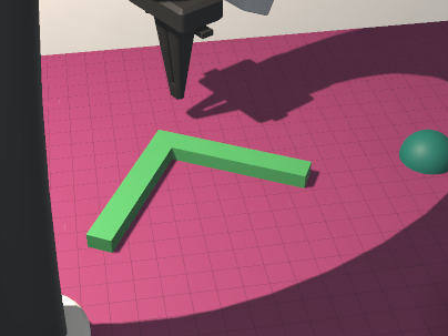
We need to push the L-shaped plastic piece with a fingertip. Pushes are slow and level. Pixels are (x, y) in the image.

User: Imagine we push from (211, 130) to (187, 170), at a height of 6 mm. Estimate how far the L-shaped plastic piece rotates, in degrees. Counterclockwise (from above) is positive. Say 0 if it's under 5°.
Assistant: 0
